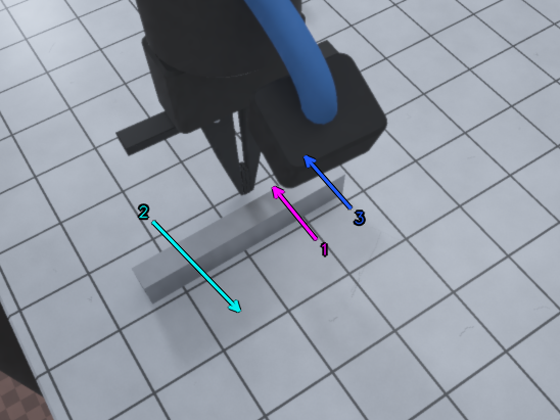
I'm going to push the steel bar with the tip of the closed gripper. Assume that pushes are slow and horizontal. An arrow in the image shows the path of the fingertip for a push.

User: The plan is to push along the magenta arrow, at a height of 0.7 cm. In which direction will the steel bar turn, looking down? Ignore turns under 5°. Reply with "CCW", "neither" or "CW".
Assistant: CCW

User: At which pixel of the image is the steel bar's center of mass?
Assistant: (244, 228)
